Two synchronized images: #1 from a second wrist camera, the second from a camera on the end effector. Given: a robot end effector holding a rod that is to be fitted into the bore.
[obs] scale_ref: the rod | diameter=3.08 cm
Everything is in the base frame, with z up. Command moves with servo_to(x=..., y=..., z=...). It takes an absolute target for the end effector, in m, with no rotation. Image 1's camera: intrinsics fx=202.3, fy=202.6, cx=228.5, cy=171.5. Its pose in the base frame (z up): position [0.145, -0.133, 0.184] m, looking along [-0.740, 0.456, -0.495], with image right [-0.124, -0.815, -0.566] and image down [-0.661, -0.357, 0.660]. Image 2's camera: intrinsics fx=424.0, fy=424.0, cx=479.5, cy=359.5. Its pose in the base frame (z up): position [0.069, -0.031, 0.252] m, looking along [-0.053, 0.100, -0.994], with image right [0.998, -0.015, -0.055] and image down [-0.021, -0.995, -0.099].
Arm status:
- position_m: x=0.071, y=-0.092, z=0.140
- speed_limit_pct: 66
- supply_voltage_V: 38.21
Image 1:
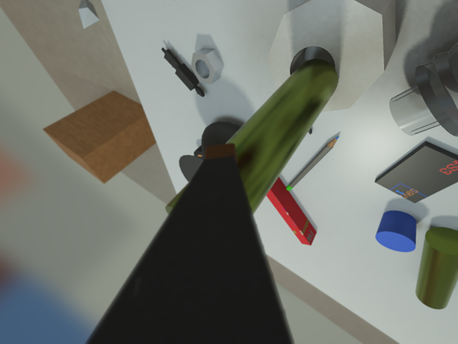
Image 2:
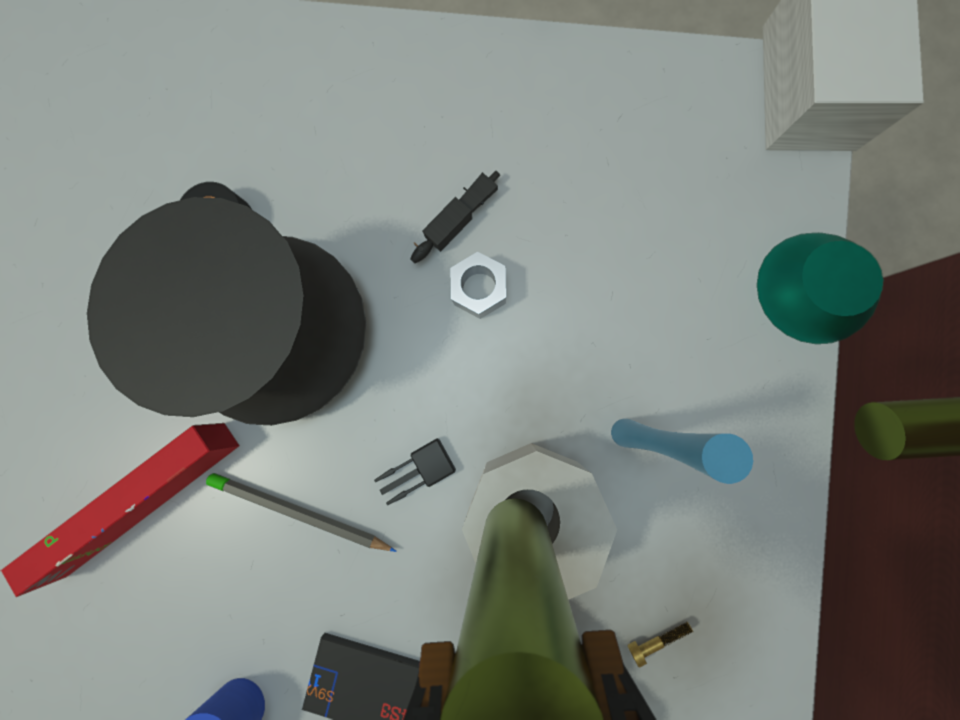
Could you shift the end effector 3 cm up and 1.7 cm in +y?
servo_to(x=0.071, y=-0.075, z=0.170)
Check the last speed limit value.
66%
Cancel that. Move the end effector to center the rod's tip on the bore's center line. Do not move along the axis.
servo_to(x=0.077, y=-0.088, z=0.140)
